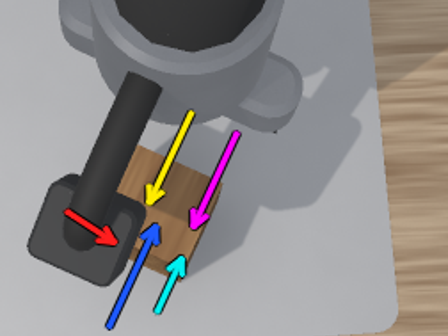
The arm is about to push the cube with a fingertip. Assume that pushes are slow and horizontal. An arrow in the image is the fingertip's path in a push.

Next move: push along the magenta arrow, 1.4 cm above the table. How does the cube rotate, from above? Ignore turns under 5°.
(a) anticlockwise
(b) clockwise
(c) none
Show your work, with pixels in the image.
The push goes from [236, 133] to [193, 226].
In the image, it goes mostly down.
The center of mass is at [158, 215].
The push's line passes right of the center of mass.
Pushing down, right of the center of mass, turns it clockwise.
Answer: b
